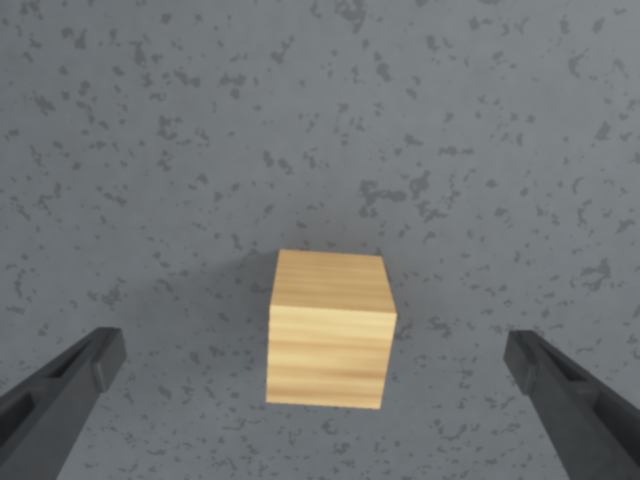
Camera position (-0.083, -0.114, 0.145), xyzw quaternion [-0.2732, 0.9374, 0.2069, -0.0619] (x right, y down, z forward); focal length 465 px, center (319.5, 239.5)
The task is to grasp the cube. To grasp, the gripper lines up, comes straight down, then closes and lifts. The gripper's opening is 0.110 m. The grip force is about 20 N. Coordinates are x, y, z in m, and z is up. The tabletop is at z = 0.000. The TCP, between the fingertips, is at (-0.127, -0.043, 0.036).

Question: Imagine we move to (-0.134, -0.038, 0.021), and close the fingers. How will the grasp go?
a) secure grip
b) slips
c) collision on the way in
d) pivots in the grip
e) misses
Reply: a

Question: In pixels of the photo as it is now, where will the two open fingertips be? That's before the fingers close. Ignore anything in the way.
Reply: (155, 331) and (493, 333)

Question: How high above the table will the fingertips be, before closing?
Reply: 0.021 m

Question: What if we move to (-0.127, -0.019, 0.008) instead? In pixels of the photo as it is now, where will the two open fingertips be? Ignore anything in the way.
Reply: (128, 340) and (432, 342)

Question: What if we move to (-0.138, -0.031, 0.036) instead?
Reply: (144, 383) and (506, 385)
